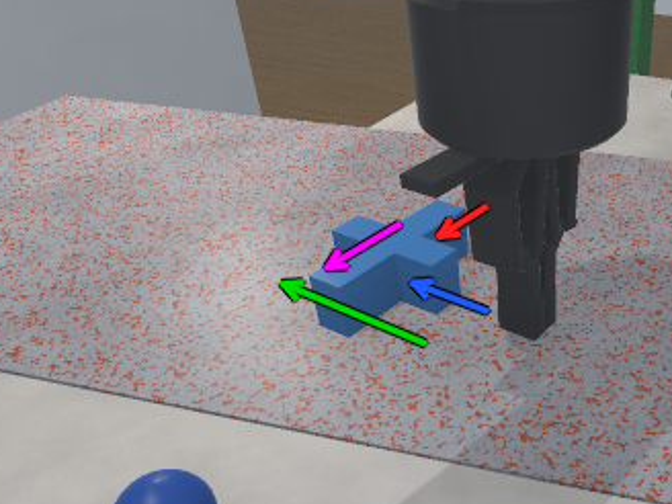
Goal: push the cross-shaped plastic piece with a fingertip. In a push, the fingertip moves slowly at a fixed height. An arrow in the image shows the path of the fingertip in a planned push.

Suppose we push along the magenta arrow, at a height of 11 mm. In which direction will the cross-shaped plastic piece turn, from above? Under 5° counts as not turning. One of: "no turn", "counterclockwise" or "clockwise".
counterclockwise
